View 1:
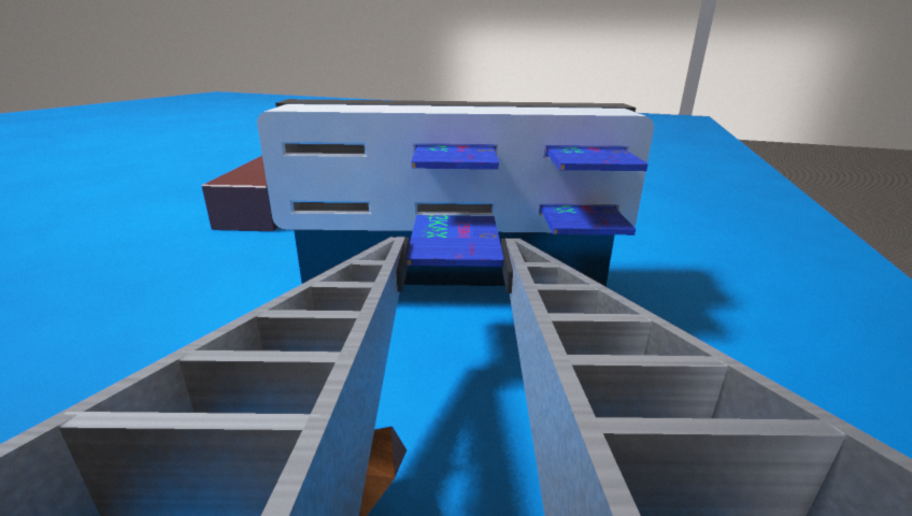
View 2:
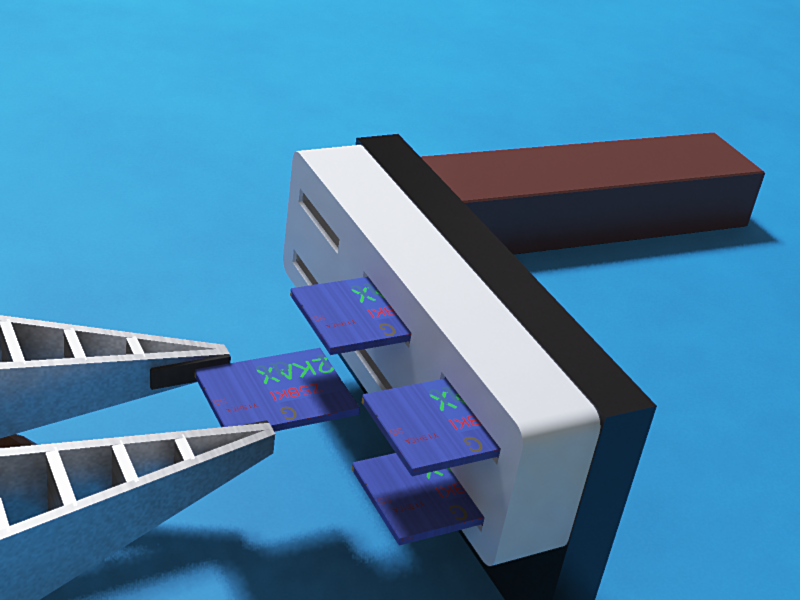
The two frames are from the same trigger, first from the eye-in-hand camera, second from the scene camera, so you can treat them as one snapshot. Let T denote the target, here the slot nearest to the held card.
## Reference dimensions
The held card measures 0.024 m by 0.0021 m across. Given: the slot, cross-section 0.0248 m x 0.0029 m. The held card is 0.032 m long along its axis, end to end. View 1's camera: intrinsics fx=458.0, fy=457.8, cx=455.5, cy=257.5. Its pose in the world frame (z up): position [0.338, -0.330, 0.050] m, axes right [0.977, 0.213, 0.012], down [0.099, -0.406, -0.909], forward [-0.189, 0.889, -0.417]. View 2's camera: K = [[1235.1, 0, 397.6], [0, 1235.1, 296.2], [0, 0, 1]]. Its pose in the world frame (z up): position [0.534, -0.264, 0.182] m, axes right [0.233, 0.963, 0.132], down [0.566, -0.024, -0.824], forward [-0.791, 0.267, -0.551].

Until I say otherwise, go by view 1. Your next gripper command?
It's lined up and straight, so slide it straight in.
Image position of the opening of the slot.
(454, 208)
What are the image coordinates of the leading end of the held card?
(455, 218)
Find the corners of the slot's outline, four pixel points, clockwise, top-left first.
(416, 204), (492, 205), (492, 213), (417, 212)
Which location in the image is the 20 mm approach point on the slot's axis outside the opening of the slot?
(454, 230)
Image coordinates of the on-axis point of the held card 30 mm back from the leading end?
(454, 259)
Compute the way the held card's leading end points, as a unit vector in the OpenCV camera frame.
[0.00, -0.42, 0.91]
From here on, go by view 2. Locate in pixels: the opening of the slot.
(375, 372)
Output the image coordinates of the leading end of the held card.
(339, 380)
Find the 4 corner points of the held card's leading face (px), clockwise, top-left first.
(320, 347), (360, 407), (359, 414), (319, 354)
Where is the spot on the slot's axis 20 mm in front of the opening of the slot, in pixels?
(299, 387)
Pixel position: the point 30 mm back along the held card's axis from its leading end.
(219, 402)
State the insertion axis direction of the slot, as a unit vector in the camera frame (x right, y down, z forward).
[0.89, -0.14, 0.43]
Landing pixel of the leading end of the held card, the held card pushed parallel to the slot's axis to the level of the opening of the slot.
(376, 373)
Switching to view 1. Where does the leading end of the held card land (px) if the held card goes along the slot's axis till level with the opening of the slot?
(455, 208)
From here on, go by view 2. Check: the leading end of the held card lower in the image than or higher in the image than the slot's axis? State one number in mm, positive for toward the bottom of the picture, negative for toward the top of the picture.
0.1
